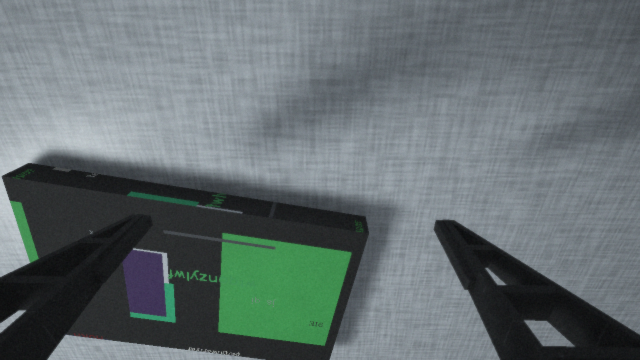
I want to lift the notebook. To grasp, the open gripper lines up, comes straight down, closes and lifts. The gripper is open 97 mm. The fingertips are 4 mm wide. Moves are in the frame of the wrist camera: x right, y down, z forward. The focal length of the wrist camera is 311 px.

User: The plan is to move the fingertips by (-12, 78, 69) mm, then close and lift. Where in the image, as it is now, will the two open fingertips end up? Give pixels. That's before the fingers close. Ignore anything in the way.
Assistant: (197, 341) and (368, 345)

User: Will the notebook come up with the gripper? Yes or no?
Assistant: No
